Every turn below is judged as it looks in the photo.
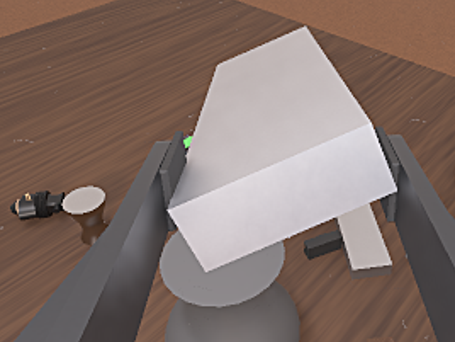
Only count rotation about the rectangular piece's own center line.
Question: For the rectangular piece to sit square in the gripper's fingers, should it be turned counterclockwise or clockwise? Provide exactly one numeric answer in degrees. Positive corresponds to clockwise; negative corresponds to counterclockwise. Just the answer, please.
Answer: 22
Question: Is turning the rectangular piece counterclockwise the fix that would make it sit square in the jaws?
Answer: no
